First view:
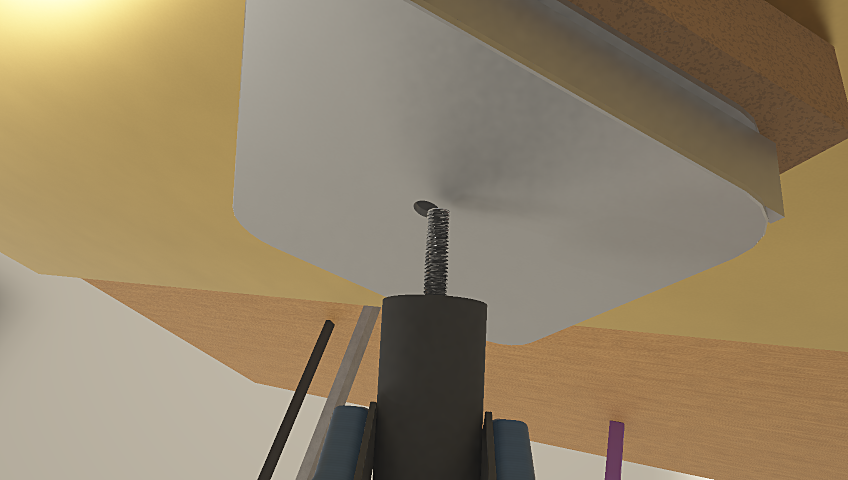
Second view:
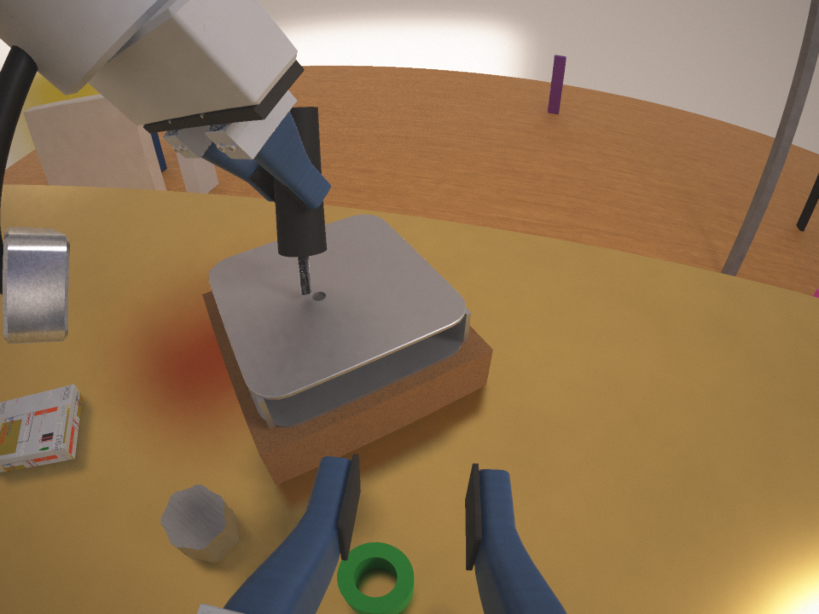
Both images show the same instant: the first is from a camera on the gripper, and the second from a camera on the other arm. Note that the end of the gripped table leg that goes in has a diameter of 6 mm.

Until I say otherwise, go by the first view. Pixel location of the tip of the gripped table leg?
(439, 211)
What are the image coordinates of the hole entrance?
(426, 209)
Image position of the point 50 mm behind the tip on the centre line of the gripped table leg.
(429, 419)
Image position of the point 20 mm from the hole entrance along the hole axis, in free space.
(404, 272)
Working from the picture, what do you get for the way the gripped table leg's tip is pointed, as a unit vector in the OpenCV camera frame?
[0.05, -0.96, 0.27]
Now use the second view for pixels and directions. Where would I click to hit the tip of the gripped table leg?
(306, 293)
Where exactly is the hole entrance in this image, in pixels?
(319, 296)
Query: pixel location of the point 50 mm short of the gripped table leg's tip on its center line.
(299, 199)
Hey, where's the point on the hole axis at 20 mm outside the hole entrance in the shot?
(313, 266)
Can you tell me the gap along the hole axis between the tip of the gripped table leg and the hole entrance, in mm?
3.2 mm
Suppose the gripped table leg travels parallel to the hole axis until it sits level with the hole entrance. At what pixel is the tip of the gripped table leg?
(307, 298)
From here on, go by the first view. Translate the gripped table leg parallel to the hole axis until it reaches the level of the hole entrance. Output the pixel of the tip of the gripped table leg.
(442, 201)
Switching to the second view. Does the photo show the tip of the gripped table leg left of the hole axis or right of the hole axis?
Left
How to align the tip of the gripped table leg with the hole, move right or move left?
Right
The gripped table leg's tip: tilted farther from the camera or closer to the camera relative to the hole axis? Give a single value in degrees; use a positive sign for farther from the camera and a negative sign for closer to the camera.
-20
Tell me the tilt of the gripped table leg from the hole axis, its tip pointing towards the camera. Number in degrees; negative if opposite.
20
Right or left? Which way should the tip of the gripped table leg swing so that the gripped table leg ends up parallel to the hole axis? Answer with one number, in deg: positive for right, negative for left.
6
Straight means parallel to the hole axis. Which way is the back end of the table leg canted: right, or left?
It's canted right.
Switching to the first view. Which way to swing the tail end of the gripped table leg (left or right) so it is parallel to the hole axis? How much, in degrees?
Left, 15°
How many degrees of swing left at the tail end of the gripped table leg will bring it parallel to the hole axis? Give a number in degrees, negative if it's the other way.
15
